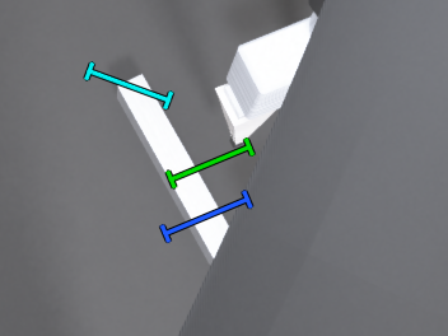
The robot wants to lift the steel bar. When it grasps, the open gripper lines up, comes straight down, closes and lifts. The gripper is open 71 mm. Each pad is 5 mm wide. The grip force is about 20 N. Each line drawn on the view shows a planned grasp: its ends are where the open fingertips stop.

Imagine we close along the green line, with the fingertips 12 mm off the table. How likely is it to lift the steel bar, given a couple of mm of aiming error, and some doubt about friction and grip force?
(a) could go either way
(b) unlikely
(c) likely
b
